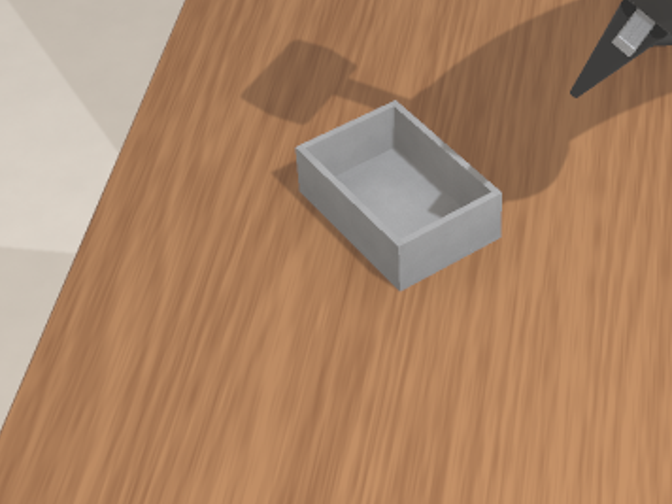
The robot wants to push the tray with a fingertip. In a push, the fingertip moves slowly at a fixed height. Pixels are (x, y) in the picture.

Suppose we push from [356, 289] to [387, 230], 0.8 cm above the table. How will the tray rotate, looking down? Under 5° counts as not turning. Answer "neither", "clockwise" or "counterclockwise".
counterclockwise
